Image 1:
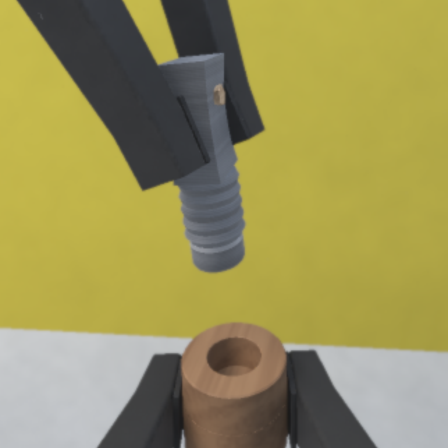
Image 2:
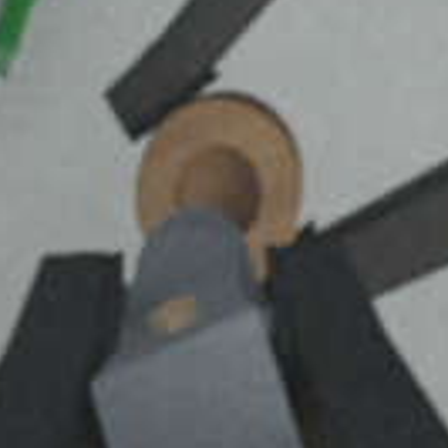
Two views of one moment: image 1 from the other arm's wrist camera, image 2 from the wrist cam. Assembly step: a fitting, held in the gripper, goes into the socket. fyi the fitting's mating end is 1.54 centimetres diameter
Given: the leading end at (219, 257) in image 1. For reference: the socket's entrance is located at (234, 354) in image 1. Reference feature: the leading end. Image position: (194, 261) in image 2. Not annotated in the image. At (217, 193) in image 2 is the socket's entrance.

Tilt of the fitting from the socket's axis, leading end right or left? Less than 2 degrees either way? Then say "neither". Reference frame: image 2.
Left

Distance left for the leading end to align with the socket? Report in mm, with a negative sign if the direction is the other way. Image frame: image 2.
-0.9

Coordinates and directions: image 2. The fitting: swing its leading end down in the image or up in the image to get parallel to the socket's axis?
Down

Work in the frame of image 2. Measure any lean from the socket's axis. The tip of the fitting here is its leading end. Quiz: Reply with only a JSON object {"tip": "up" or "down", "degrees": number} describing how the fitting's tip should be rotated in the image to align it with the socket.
{"tip": "down", "degrees": 2}

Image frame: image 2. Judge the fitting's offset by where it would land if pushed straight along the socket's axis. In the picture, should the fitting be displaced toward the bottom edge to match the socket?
No

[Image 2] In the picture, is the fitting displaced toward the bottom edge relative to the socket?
Yes
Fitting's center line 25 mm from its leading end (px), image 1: (207, 176)
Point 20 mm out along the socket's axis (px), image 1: (232, 287)
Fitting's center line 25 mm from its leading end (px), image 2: (195, 313)
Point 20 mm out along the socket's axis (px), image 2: (205, 213)
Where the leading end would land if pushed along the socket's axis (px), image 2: (211, 227)
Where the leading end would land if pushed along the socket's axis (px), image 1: (221, 346)

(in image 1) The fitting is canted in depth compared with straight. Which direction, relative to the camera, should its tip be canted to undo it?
Toward the camera
